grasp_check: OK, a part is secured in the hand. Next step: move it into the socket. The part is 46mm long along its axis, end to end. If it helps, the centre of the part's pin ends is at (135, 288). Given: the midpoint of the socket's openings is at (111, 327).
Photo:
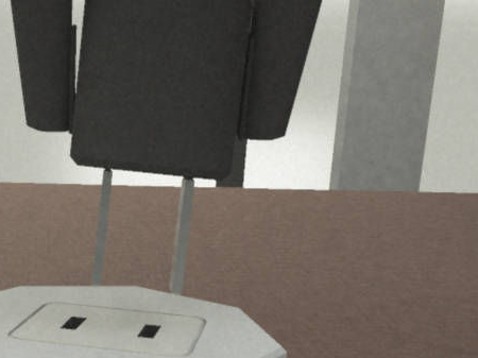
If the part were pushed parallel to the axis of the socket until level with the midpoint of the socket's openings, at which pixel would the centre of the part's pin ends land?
(133, 329)

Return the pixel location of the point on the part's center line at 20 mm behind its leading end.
(149, 162)

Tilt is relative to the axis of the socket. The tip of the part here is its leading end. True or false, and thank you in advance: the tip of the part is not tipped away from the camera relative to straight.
True

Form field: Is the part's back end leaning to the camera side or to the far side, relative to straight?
The back end leans 6° to the far side.

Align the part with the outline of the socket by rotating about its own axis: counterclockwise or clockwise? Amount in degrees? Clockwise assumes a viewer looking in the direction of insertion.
clockwise, 13°

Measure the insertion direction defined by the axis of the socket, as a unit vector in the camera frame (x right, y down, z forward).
[-0.04, 0.96, 0.27]

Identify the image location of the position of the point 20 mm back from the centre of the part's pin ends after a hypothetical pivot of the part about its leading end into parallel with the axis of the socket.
(142, 162)

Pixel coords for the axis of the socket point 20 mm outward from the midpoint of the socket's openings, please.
(116, 205)

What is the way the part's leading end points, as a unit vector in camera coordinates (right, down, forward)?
[-0.10, 0.98, 0.17]

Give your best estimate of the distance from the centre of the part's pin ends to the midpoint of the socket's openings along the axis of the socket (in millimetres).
6.8 mm

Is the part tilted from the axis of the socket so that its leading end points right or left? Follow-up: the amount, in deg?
left, 3°

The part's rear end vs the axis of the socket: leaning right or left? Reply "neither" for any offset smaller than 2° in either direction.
right

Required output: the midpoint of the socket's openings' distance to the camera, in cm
14.4 cm

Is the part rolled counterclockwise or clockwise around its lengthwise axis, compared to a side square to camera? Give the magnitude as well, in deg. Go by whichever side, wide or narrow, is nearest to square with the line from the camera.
counterclockwise, 3°

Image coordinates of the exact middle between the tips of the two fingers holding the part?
(155, 131)
